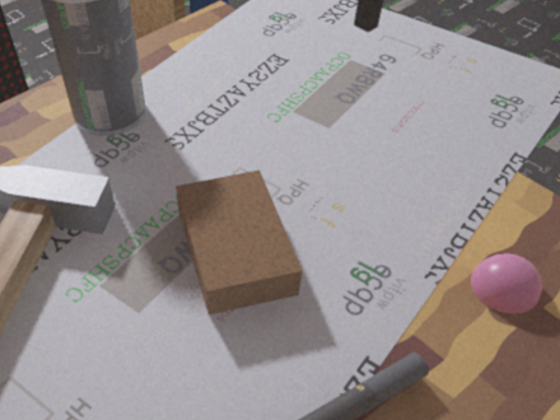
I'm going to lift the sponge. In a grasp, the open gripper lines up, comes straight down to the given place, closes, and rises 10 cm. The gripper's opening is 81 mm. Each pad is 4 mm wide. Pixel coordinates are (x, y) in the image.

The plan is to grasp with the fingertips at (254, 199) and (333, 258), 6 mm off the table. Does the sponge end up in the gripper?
No.
